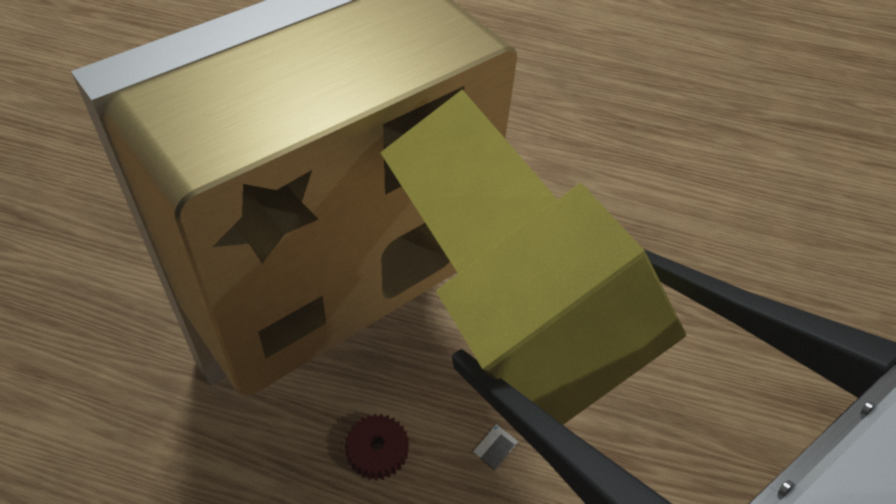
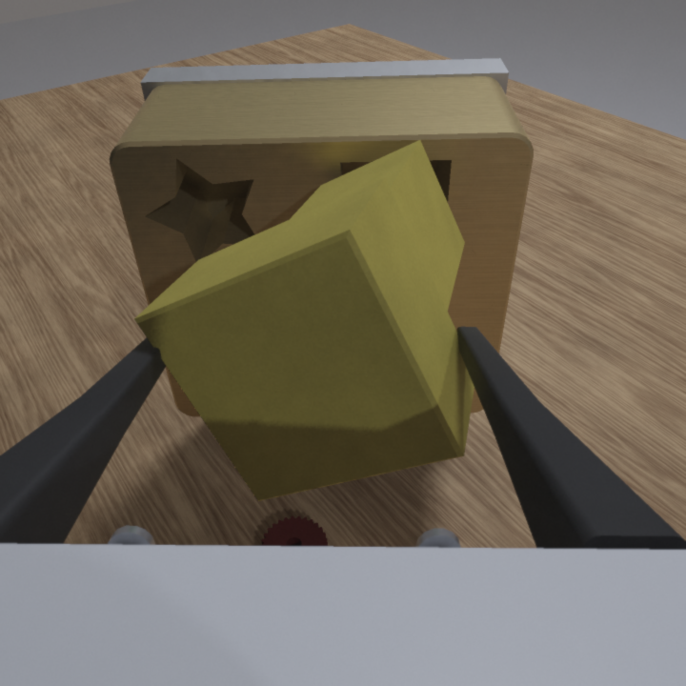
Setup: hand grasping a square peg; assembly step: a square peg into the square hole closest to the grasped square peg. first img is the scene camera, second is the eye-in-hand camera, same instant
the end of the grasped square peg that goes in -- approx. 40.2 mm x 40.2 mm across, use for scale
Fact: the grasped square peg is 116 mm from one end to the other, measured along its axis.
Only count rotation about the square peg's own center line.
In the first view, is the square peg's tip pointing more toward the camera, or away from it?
Away

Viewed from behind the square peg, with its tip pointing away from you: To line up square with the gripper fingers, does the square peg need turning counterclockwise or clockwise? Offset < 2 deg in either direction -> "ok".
Clockwise
